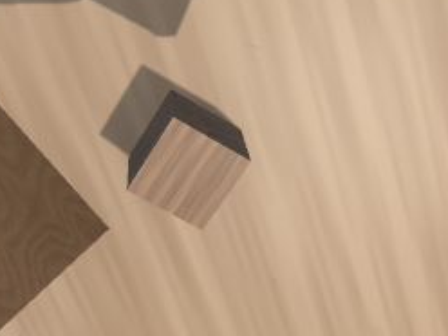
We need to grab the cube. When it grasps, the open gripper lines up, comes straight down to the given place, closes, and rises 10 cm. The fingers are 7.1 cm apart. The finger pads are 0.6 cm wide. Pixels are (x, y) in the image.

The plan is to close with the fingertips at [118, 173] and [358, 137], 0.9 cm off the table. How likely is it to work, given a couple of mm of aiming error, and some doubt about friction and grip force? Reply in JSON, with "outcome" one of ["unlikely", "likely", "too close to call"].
{"outcome": "too close to call"}
